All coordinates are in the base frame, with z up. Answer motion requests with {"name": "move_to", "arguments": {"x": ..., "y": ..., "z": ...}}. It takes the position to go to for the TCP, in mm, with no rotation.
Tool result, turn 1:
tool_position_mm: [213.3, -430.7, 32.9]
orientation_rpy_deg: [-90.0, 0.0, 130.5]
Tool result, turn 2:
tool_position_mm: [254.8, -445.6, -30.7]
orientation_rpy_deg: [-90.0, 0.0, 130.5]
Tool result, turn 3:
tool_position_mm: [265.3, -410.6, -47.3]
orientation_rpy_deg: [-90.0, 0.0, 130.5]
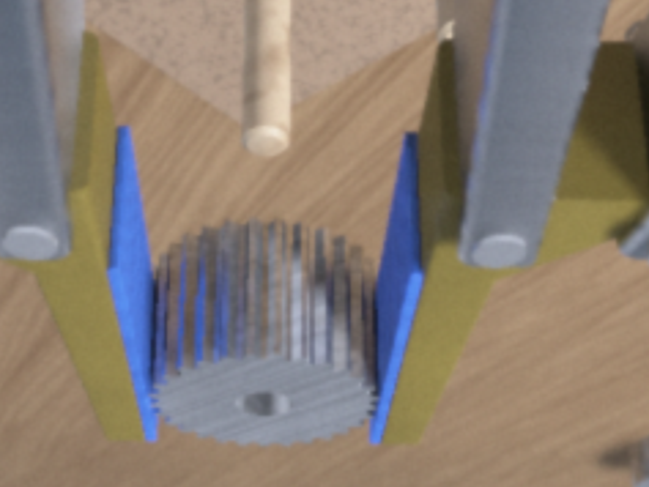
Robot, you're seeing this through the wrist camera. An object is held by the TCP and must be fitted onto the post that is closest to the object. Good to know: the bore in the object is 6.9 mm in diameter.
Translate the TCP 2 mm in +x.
{"name": "move_to", "arguments": {"x": 267.3, "y": -410.6, "z": -47.3}}
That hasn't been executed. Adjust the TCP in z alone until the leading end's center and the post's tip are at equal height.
{"name": "move_to", "arguments": {"x": 265.3, "y": -410.6, "z": -73.4}}
